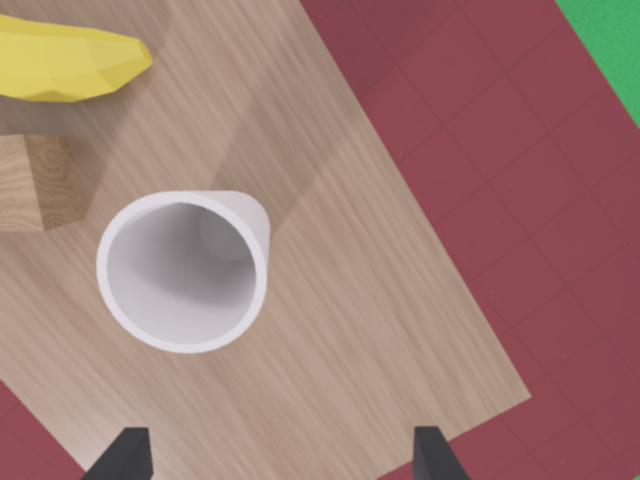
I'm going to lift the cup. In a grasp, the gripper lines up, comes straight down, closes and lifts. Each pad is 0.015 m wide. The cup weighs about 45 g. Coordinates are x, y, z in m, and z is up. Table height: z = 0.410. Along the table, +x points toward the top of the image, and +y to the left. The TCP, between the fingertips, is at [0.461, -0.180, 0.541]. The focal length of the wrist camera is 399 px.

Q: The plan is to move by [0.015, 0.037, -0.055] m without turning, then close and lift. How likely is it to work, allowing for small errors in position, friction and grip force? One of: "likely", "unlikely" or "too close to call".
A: likely

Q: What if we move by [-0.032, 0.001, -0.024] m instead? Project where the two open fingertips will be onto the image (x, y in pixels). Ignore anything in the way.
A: [188, 476] and [390, 476]

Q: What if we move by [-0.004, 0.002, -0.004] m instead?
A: [152, 451] and [401, 450]
